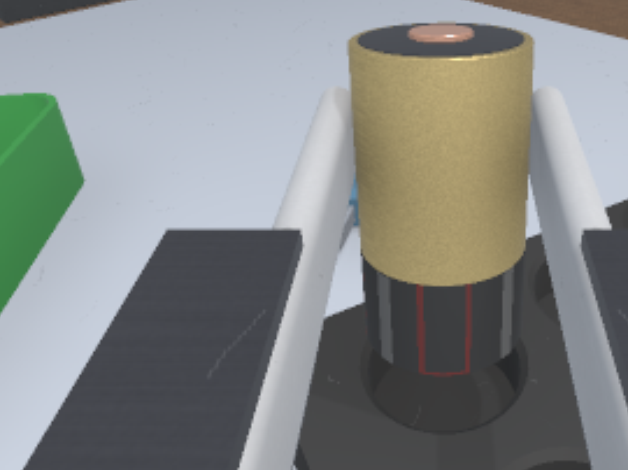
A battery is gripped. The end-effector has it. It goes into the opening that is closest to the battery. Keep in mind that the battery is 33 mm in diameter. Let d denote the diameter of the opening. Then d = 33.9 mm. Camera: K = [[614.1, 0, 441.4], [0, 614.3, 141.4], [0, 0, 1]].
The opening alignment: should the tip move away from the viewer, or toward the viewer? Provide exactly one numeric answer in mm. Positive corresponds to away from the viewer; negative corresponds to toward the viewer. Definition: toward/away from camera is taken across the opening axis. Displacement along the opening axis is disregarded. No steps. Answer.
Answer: -0.1

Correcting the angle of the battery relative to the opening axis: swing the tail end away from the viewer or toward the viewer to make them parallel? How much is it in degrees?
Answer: Toward, 9 degrees

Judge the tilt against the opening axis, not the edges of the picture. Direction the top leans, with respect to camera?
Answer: Away from the camera.

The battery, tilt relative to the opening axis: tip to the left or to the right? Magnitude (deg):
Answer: 0 degrees

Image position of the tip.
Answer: (443, 322)

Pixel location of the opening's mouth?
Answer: (444, 358)

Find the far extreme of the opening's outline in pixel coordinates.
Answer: (443, 303)

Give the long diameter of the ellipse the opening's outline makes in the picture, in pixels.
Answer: 153 px

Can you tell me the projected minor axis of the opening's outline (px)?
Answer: 122 px

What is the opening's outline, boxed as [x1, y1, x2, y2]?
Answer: [367, 303, 520, 425]

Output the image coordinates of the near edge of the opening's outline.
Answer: (444, 426)

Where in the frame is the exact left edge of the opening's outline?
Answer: (367, 359)

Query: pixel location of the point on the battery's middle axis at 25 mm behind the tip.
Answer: (442, 217)

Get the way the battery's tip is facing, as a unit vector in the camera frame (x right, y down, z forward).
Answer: [0.01, 0.94, 0.35]

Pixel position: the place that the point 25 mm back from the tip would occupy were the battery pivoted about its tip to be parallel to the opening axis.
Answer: (442, 228)

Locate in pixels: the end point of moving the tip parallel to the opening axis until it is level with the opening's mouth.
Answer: (444, 357)
